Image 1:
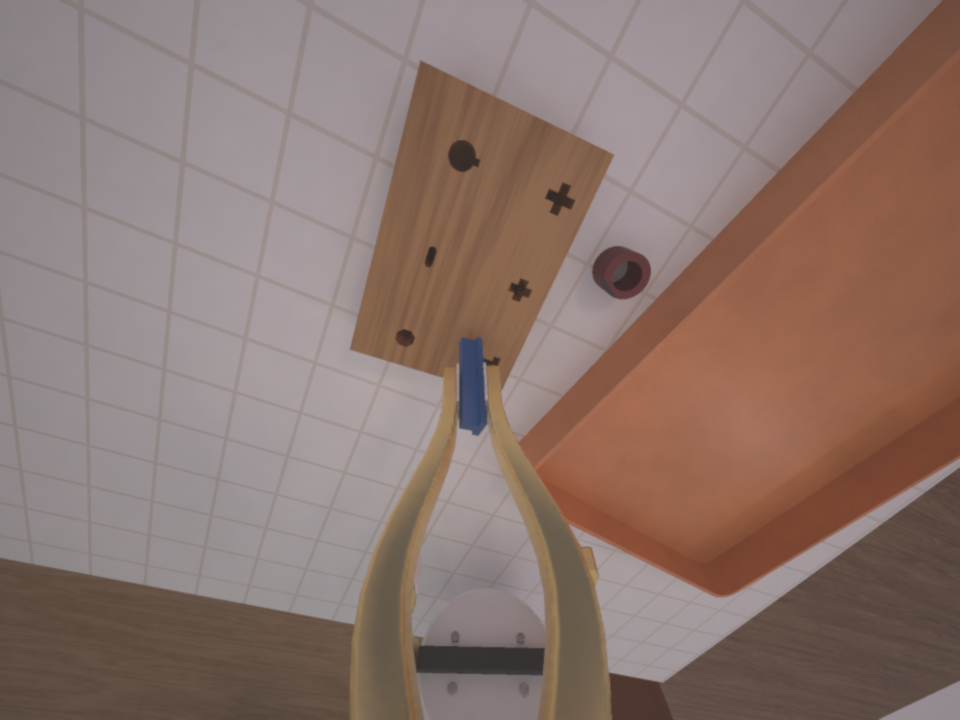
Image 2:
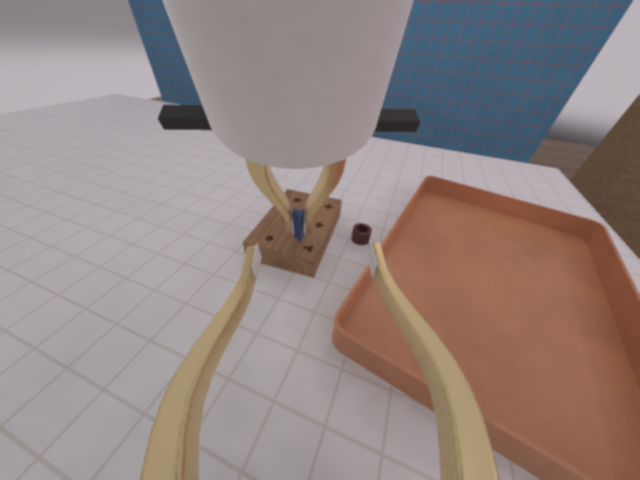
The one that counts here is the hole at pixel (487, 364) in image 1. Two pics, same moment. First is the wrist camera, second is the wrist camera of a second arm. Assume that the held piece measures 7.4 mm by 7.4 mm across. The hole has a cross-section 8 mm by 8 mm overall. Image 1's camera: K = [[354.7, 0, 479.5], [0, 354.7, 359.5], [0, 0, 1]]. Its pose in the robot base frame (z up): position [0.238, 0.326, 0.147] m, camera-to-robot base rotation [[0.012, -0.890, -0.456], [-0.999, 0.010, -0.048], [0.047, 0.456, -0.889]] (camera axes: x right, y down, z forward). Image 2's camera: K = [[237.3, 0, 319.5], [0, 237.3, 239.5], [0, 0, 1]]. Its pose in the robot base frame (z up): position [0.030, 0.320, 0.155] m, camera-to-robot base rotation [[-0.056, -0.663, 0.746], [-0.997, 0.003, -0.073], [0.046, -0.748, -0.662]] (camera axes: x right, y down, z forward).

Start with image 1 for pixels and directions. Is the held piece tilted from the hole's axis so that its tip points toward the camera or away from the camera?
toward
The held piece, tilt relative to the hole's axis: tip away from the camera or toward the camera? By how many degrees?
toward, 19.8°
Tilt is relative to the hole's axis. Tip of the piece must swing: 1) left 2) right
1
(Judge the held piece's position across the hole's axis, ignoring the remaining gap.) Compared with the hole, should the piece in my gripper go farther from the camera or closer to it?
It should go farther from the camera.
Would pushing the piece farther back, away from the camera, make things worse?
No
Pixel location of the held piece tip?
(469, 342)
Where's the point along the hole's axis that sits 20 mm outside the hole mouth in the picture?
(491, 390)
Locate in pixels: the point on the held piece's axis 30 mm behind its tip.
(471, 406)
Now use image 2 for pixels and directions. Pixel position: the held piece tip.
(298, 237)
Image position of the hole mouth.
(307, 247)
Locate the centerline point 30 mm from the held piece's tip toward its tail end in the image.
(297, 217)
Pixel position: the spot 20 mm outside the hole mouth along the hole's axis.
(307, 228)
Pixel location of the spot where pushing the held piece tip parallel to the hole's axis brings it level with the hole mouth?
(298, 239)
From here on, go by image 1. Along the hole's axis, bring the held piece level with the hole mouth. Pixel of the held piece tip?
(469, 340)
